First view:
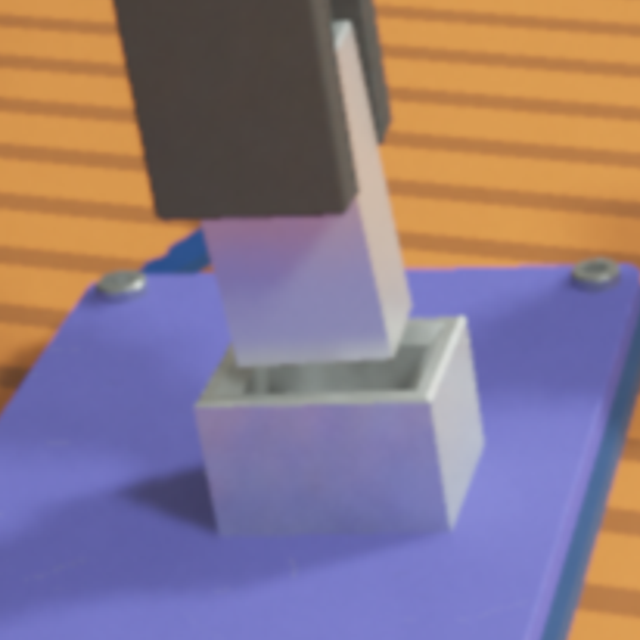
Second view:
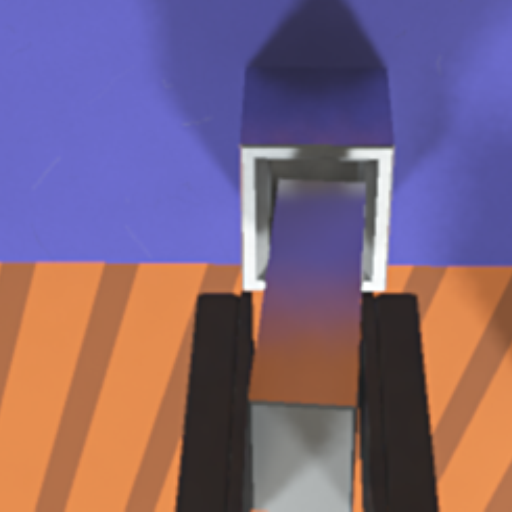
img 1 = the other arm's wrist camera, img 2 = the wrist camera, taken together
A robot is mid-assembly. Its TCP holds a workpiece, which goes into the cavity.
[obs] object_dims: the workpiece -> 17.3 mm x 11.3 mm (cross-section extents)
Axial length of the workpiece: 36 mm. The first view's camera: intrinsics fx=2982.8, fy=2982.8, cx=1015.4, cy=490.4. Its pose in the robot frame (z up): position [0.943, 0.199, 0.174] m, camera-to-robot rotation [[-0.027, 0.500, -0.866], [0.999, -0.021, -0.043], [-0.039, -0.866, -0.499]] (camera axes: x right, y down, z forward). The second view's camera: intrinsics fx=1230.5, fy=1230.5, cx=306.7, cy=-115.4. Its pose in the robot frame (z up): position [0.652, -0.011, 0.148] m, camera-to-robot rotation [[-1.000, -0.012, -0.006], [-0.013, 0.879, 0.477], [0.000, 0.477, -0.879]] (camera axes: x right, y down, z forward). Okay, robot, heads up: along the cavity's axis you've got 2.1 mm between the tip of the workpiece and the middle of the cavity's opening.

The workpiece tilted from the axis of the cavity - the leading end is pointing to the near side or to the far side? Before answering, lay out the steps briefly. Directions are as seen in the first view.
If it were straight, the workpiece would be seen about 64° from end-on
It's seen about 61° from end-on
Its back end leans 64 - 61 = 3° to the near side, so its leading end points to the far side
=> Far side
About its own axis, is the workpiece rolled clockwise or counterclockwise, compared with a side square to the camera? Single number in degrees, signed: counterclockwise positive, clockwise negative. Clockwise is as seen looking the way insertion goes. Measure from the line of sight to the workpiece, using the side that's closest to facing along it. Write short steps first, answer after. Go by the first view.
Across its leading end, its midline runs from x=250, y=342 to x=402, y=333
Square to the camera, that would run from x=248, y=354 to x=403, y=321
So it's rolled about 18° clockwise
=> -18
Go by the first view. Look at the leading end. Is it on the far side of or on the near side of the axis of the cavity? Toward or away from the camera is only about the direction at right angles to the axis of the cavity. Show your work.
The first view: leading end at x=326, y=338, cavity at x=332, y=358
The second view: leading end at x=322, y=230, cavity at x=315, y=221
Let g be the gap along the axis, d the offset away from the first view's camera, and s the offset to the right in the first view
s ≈ -0.2 mm
In the first view it looks 2.3 mm out along the axis: 0.9 g + 0.44 d = 2.3
In the second view it looks 0.9 mm across the axis (right is positive): 0.96 d + 0.27 s = 0.9
Solving: g = 2.1 mm, d = 1.0 mm
=> Far side
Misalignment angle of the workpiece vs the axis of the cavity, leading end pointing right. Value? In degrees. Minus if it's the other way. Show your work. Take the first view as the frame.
Leading end at x=326, y=338
10 mm back along its center line: x=308, y=260
If it were straight, that would be at x=312, y=257
The difference has a component of 4.8 px left
At about 9.32 px/mm, that's 4.8 / 9.32 = 0.5 mm
Its back end leans asin(0.5 / 10) = 3° that way, so its leading end points right
=> 3
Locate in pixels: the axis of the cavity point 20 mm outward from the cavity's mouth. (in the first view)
x=303, y=194
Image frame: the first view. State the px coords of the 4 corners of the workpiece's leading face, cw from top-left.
x=261, y=316, x=411, y=308, x=393, y=360, x=239, y=369
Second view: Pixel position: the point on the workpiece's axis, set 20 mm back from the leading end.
x=311, y=348
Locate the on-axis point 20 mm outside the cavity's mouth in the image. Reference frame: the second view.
x=316, y=341
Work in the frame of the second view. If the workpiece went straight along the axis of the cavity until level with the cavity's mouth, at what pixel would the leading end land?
x=322, y=219
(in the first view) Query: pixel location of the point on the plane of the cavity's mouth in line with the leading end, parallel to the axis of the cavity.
x=329, y=355
